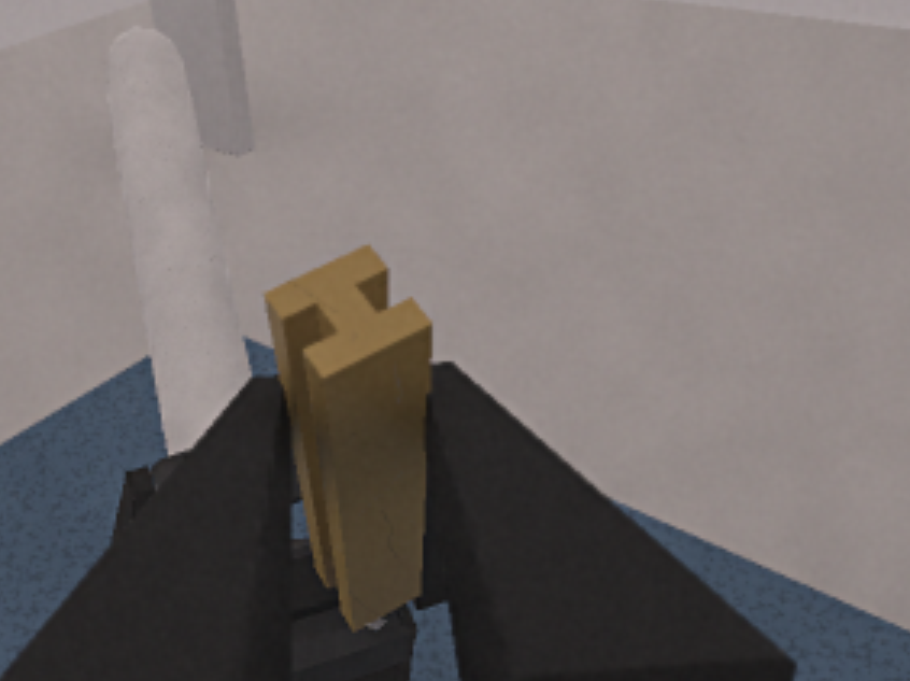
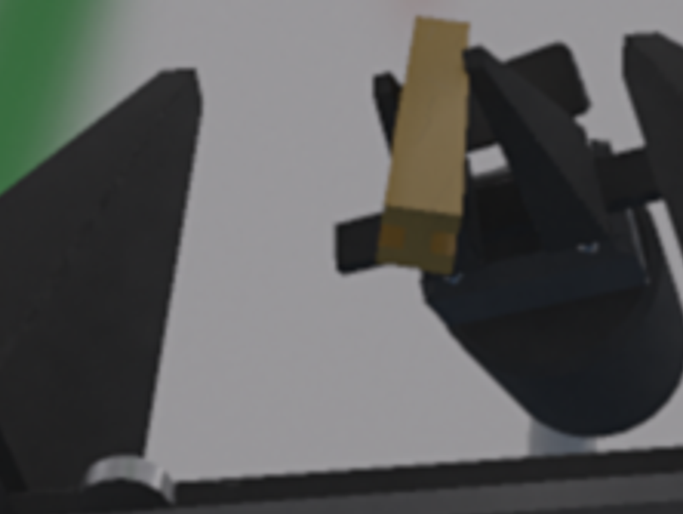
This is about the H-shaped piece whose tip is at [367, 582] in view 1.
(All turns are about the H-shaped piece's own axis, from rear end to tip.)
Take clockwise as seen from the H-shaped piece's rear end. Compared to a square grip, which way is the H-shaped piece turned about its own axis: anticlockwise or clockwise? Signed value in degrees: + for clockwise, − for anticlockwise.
-27
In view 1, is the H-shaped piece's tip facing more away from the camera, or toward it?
Away
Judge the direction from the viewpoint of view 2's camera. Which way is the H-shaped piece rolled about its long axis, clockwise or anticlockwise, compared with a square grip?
Clockwise
